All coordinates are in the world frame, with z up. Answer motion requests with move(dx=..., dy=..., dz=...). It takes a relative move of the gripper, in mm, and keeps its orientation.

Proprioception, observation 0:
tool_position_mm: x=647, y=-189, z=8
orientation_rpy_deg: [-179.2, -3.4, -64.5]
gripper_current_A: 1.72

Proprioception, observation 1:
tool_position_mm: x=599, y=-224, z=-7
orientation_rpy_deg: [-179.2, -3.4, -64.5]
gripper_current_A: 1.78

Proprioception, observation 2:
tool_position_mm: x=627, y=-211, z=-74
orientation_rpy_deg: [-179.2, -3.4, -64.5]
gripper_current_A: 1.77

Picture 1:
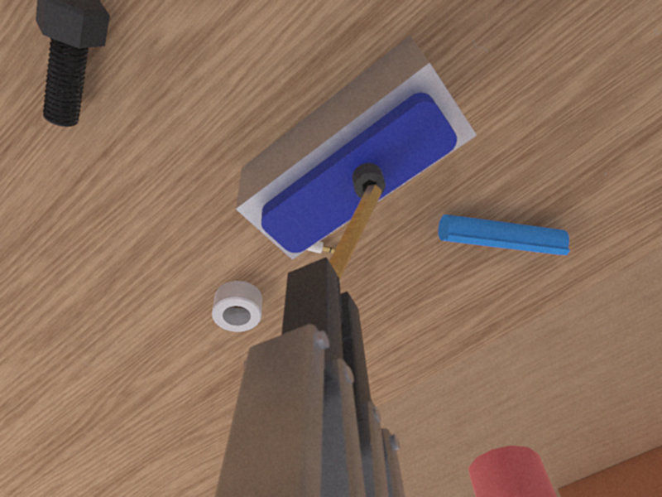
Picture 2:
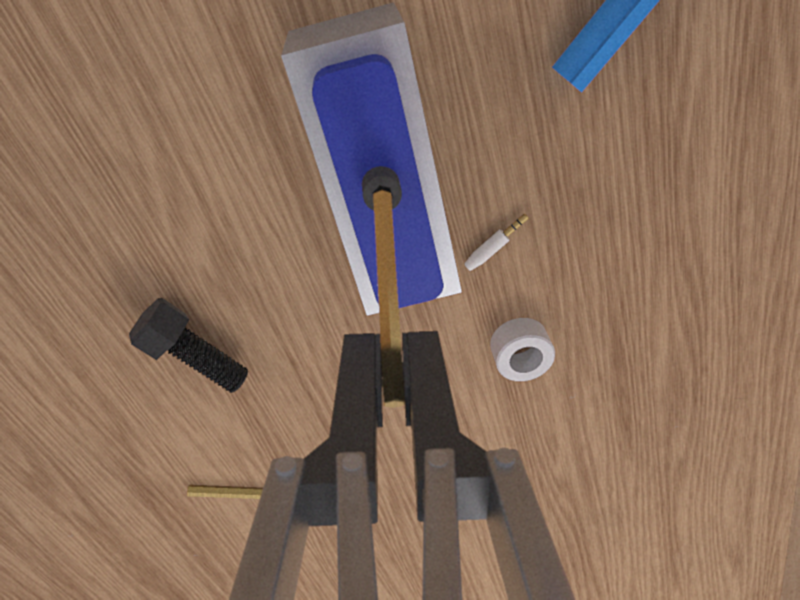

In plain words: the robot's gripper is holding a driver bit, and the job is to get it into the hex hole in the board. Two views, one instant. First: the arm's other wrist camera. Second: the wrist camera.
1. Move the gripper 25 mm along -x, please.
move(dx=-25, dy=0, dz=0)
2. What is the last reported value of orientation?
[-179.2, -3.4, -64.5]
